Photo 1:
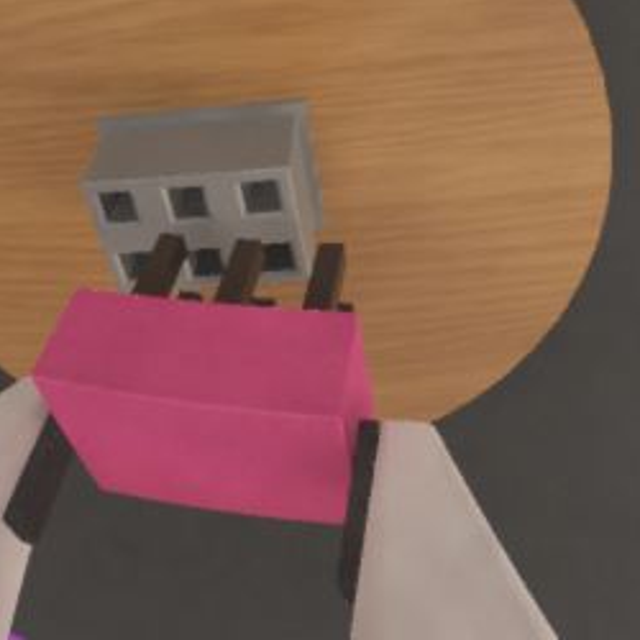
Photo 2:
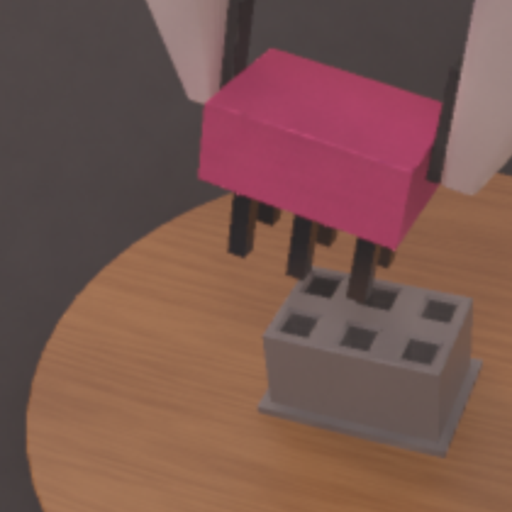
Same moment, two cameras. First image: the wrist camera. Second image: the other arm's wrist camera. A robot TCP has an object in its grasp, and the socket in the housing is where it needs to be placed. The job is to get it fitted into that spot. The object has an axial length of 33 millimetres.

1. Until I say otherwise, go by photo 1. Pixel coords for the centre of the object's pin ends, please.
[258, 278]

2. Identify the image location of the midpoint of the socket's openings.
[195, 236]

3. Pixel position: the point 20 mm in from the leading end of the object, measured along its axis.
[224, 383]

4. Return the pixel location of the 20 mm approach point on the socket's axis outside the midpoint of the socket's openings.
[175, 319]

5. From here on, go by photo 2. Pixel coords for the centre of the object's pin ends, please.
[311, 256]

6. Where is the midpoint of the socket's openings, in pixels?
[369, 315]

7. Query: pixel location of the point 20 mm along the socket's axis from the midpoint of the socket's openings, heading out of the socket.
[366, 230]

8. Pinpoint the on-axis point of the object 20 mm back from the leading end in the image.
[325, 166]

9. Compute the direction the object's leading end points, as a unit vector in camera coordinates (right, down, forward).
[-0.16, 0.80, 0.59]

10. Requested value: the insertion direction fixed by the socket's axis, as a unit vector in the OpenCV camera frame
[0.03, 0.80, 0.60]

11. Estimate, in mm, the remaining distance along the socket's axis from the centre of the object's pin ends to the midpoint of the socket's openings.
11.2 mm

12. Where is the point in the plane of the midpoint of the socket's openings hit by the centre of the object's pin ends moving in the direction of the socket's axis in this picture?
[315, 302]

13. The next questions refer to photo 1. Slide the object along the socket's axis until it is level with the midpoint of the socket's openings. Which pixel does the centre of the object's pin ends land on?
[264, 234]

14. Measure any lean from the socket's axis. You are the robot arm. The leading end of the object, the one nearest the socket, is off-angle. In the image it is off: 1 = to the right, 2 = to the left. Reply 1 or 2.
1

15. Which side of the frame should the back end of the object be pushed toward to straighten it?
Right

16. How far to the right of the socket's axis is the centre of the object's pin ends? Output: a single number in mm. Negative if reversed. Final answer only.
10.8

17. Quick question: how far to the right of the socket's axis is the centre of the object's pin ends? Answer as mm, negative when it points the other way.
10.8

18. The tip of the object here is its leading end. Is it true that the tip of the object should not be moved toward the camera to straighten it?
Yes

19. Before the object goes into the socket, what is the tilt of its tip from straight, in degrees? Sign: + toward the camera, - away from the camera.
+7°
